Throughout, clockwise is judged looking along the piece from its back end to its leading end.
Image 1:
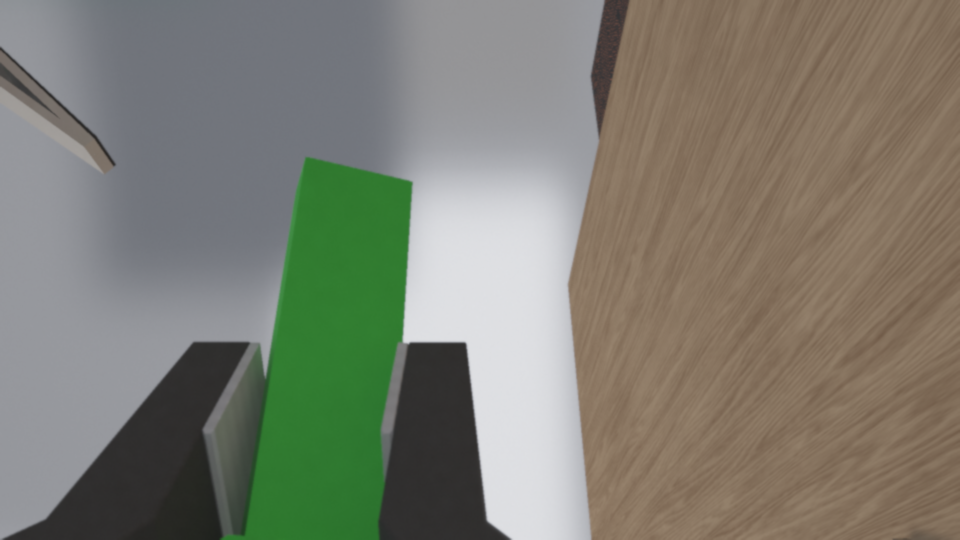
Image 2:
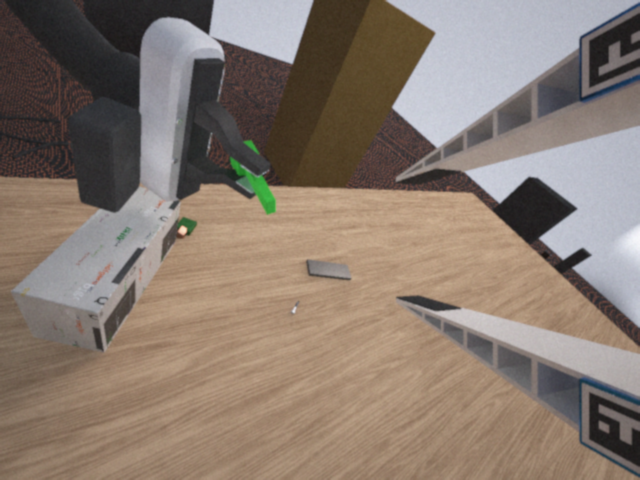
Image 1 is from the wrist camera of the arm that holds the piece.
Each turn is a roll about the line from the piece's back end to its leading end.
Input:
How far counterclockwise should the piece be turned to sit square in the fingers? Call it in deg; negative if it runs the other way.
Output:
20.8

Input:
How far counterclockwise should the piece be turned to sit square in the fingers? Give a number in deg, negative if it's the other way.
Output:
20.8
